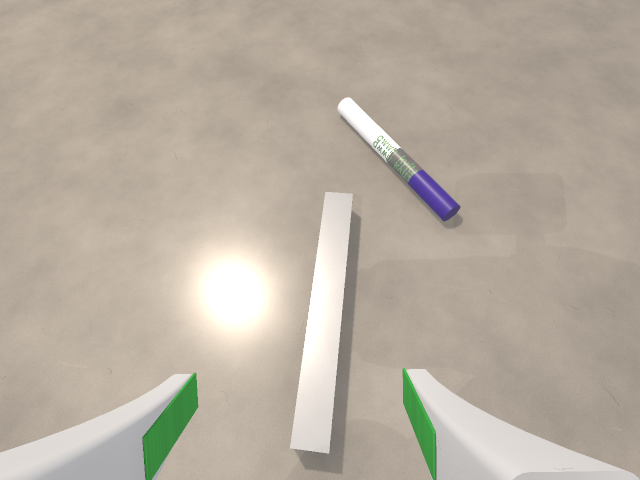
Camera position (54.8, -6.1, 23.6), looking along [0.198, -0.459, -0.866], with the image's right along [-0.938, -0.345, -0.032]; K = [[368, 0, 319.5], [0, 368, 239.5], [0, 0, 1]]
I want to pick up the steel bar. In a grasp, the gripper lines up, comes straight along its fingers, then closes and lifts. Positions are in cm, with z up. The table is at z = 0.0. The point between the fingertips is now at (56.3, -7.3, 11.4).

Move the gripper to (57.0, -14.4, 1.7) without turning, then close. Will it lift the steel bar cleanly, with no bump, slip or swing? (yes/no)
yes
